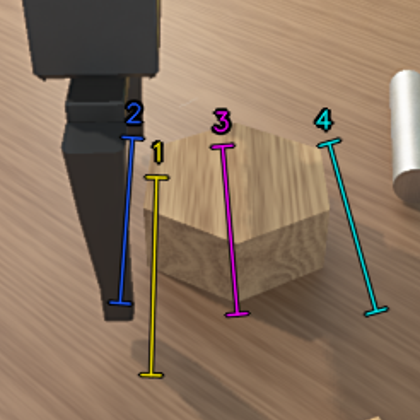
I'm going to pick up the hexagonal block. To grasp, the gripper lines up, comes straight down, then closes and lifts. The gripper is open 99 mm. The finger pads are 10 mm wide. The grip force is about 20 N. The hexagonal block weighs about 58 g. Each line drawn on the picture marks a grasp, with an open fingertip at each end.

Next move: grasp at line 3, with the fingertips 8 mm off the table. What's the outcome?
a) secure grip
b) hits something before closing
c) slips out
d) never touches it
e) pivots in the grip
a
